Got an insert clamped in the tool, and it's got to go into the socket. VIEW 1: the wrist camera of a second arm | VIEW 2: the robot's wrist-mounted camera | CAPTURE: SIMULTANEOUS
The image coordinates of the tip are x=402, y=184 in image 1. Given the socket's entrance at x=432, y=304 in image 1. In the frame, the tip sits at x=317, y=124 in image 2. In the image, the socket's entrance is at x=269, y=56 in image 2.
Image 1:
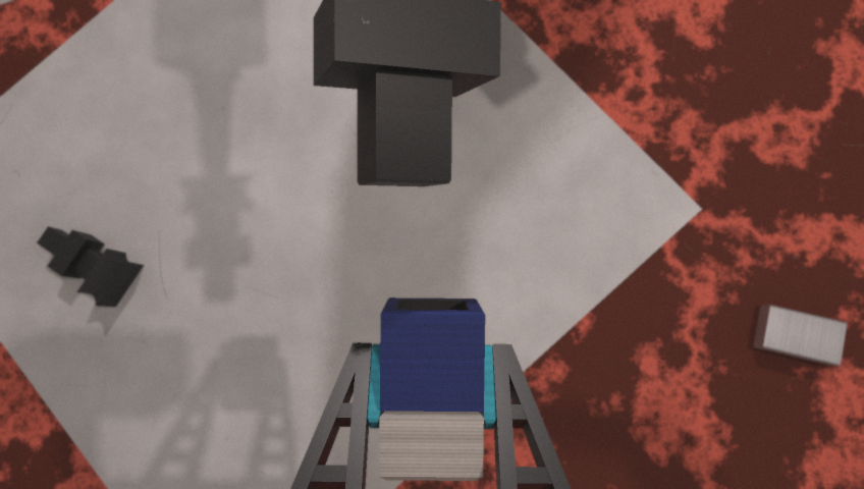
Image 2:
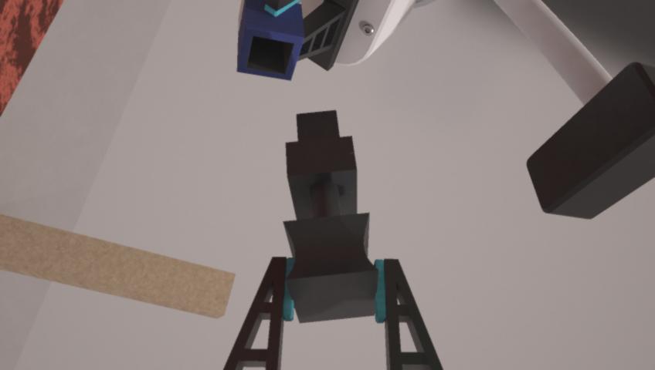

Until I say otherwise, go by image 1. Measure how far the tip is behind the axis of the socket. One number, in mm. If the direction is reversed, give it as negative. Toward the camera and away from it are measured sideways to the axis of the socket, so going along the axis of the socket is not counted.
-14.9

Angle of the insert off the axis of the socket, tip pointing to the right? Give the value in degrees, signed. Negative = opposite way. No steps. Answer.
0.2

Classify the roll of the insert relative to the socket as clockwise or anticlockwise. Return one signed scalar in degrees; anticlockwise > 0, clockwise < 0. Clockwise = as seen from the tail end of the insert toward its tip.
20.1

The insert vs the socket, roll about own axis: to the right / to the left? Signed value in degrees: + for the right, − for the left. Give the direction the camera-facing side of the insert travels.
20.1
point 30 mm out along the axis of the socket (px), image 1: x=434, y=137
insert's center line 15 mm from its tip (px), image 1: x=402, y=86
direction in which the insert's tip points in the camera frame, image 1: [-0.01, 1.00, 0.05]
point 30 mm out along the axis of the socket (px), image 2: x=271, y=130
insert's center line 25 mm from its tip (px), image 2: x=324, y=194
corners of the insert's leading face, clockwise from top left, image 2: x=297, y=113, x=335, y=109, x=336, y=134, x=300, y=138
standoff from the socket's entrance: 20.9 mm
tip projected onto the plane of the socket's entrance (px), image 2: x=312, y=76
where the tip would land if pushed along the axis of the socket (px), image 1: x=401, y=317

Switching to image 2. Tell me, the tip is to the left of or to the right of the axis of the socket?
right
